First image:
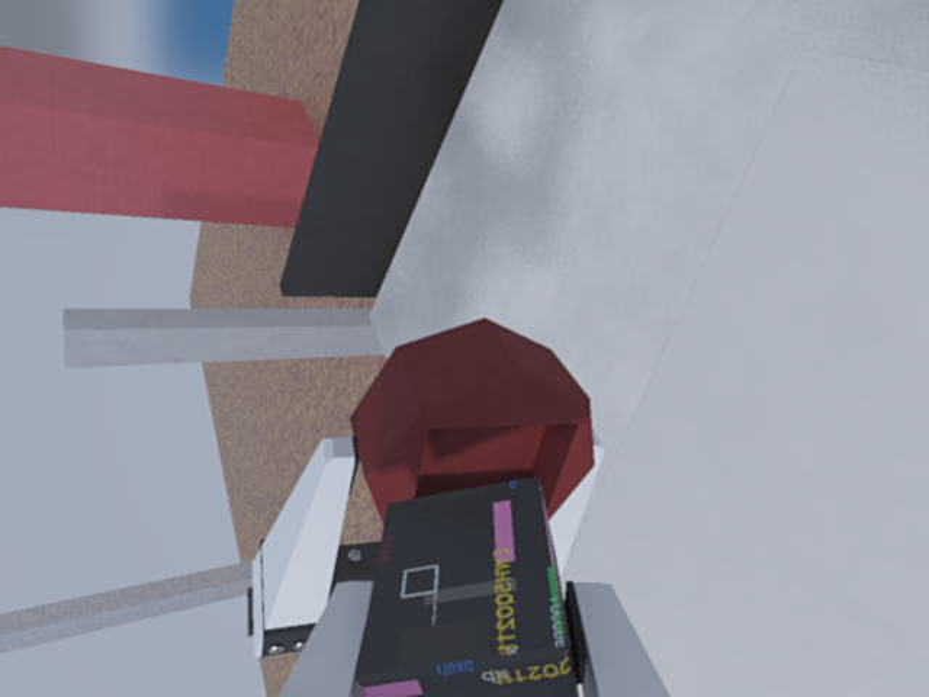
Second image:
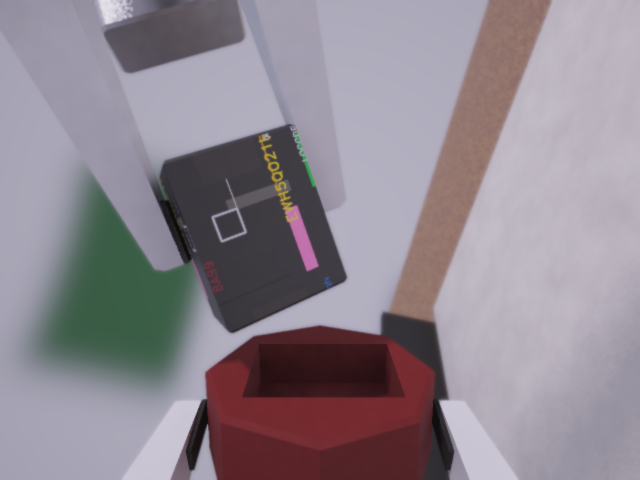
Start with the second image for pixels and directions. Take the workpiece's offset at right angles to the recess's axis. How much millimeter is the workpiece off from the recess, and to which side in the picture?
12.8 mm to the left
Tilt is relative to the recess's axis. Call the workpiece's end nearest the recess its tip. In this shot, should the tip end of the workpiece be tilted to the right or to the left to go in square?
It should be tilted to the left.
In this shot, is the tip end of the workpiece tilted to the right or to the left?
It's tilted to the right.
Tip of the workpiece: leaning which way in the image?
Right
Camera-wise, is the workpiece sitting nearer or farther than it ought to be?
farther
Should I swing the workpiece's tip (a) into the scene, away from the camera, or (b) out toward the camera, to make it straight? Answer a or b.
a
